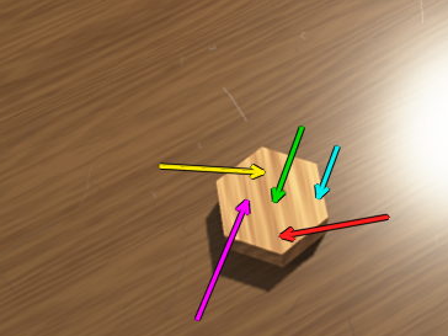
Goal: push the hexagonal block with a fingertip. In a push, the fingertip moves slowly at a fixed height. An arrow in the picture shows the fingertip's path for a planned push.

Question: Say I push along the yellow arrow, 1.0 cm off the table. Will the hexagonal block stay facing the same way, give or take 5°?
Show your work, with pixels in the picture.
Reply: The push goes from [160, 166] to [262, 172].
In the picture, it goes mostly right.
The center of mass is at [272, 206].
The push's line passes above the center of mass.
Pushing right, above the center of mass, turns it clockwise.
Answer: No
